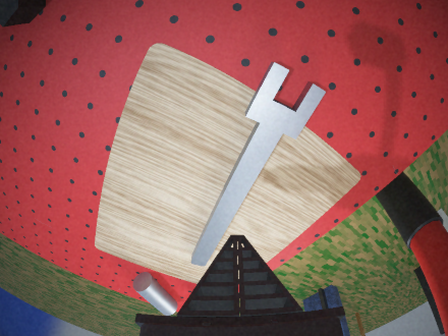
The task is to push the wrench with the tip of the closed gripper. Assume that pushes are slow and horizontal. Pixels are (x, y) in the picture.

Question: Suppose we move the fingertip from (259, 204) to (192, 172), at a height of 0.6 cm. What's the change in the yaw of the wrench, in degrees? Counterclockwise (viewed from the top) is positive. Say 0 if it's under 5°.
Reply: -30
